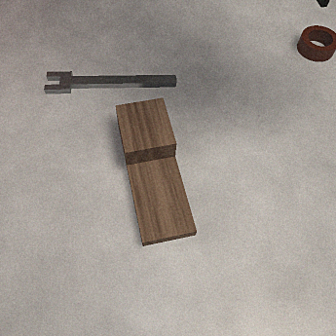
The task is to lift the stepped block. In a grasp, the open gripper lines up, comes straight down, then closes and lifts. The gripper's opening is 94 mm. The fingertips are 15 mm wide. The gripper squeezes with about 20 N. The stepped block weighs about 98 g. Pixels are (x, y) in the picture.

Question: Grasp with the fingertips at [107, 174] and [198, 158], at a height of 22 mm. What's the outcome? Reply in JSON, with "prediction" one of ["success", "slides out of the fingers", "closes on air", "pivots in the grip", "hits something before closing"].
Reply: {"prediction": "closes on air"}
